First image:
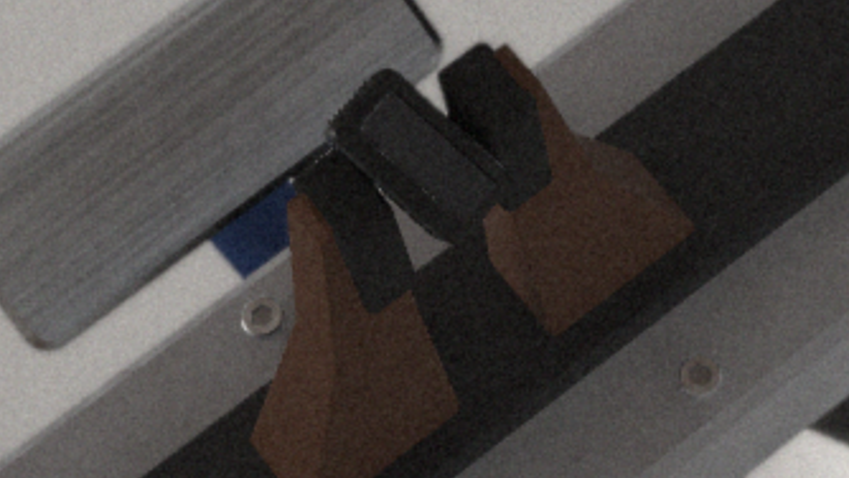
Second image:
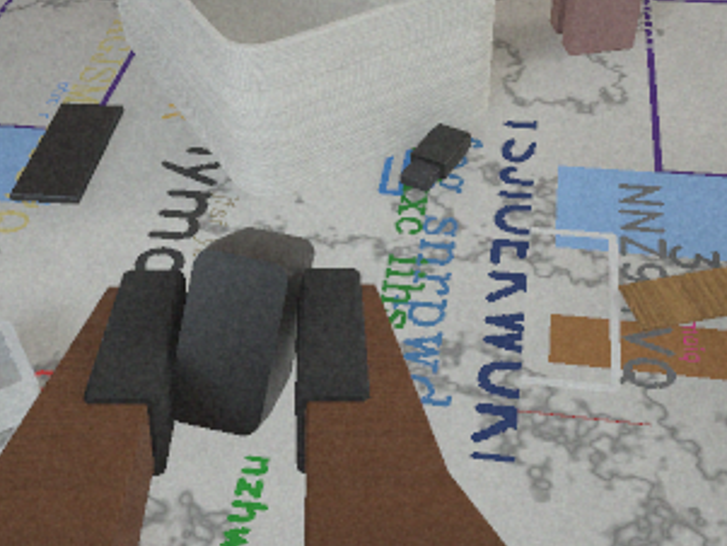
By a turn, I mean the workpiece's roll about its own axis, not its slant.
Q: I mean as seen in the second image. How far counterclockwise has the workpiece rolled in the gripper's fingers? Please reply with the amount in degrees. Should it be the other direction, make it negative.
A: -12

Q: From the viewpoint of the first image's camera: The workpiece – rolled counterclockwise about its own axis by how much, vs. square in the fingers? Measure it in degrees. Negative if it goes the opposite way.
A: 12
